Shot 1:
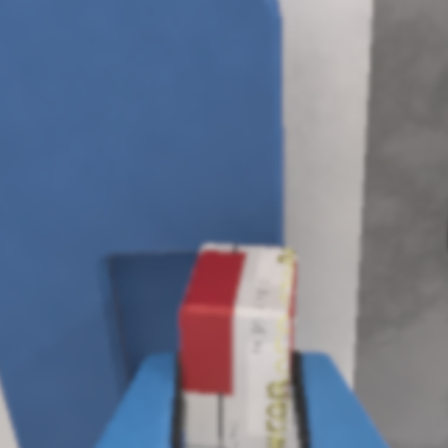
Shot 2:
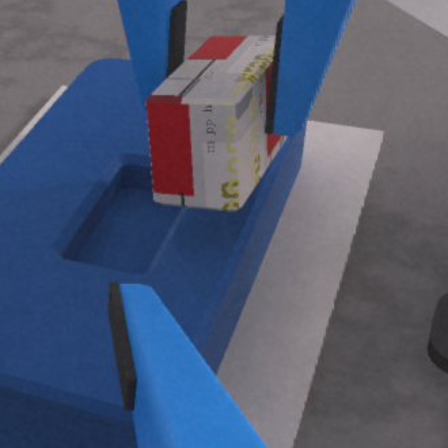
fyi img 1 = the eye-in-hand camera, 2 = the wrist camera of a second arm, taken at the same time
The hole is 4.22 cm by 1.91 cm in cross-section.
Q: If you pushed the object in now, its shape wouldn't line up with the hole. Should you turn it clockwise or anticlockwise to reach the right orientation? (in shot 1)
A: Turn it anticlockwise.
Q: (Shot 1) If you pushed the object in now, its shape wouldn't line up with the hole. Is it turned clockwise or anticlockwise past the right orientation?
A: It's turned clockwise past it.
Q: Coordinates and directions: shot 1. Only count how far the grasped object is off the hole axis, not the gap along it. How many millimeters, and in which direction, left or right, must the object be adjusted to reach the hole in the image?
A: 17.6 mm, left
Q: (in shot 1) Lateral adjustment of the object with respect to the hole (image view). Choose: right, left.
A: Left
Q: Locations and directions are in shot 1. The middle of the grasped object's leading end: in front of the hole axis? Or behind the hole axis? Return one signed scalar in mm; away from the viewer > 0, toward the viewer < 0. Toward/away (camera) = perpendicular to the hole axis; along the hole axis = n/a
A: -9.3
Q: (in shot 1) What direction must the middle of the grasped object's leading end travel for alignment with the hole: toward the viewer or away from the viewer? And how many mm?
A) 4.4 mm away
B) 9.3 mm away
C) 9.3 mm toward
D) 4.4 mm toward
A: B
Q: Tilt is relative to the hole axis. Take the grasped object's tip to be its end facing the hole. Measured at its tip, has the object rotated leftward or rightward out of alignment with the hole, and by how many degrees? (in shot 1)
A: Rightward, 7.9°
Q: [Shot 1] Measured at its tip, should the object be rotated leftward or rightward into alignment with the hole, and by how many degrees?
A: Leftward, 7.9°
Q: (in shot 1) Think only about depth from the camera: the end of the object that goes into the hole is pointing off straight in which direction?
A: Away from the camera
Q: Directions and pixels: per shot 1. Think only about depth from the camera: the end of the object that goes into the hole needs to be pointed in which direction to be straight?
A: Toward the camera
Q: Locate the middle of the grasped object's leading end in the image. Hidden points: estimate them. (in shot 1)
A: [247, 336]
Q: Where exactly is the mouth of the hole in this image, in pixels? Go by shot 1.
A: [162, 340]
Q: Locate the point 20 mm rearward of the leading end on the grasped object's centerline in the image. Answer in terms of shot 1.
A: [236, 397]
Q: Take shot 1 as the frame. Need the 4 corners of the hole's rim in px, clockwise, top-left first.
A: [104, 261], [200, 256], [213, 409], [130, 412]
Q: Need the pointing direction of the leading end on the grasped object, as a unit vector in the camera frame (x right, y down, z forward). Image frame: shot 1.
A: [0.13, -0.53, 0.84]
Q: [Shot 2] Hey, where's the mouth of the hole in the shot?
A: [132, 207]
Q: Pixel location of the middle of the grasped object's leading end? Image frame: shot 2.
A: [225, 168]
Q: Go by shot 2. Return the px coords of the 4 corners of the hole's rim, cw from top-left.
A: [123, 155], [199, 168], [143, 270], [57, 251]
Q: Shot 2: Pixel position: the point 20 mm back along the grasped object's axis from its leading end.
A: [221, 80]
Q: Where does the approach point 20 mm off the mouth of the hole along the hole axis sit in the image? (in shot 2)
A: [133, 130]
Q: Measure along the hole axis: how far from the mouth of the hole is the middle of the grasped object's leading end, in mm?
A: 9.5 mm
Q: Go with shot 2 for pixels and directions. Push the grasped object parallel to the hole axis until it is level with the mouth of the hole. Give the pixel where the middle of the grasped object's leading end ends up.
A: [222, 204]
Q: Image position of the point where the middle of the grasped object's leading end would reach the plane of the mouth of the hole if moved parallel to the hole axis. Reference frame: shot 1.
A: [246, 307]
